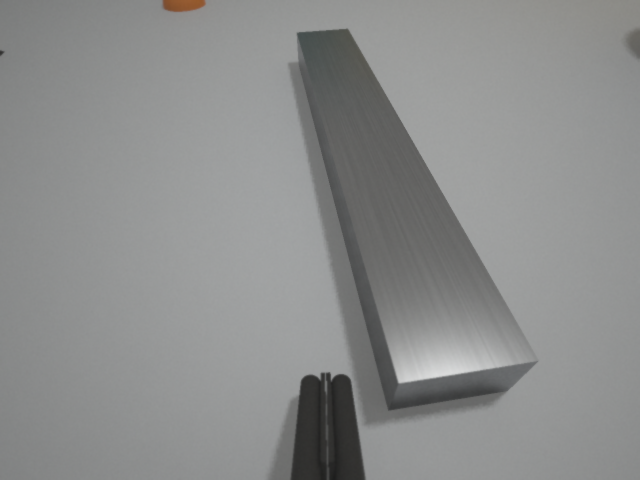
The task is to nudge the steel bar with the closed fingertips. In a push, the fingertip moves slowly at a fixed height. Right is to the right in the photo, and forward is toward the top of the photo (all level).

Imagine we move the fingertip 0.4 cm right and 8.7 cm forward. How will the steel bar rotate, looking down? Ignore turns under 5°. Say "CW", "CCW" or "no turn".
no turn
